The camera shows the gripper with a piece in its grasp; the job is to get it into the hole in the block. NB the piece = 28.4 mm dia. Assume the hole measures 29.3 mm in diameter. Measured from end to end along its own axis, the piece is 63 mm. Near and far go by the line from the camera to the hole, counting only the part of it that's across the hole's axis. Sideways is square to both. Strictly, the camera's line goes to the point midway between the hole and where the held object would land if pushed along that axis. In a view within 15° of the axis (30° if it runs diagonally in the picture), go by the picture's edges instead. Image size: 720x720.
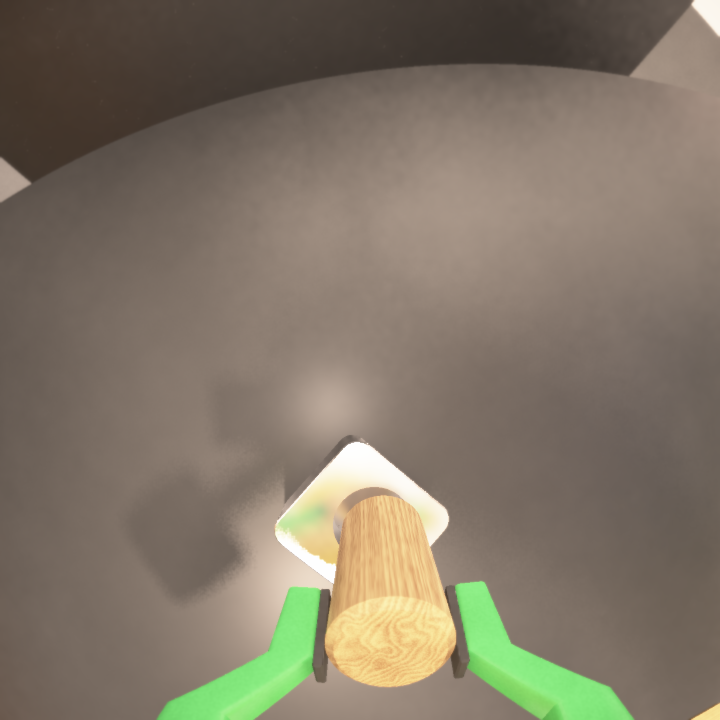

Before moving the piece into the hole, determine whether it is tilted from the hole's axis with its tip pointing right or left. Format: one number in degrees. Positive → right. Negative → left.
8
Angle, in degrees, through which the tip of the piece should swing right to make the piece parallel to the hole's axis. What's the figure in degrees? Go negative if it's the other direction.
-8
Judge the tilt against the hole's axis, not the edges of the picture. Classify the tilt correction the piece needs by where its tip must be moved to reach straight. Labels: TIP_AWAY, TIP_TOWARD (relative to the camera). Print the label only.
TIP_AWAY
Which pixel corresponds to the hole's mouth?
x=373, y=525
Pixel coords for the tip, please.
x=382, y=530
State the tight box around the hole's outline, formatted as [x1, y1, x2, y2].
[333, 486, 412, 561]
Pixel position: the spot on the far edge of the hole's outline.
x=386, y=558
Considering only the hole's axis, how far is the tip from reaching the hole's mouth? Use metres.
0.0068 m
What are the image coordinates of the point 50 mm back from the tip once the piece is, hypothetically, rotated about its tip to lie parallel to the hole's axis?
x=409, y=591
